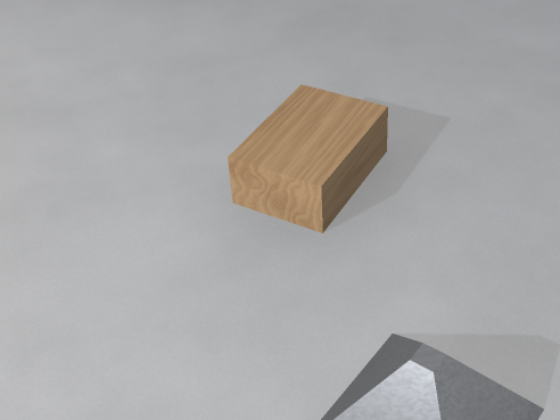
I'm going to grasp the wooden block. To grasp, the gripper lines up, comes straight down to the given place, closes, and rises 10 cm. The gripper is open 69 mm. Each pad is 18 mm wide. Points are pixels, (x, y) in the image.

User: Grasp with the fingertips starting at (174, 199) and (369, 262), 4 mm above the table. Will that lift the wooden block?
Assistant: No.
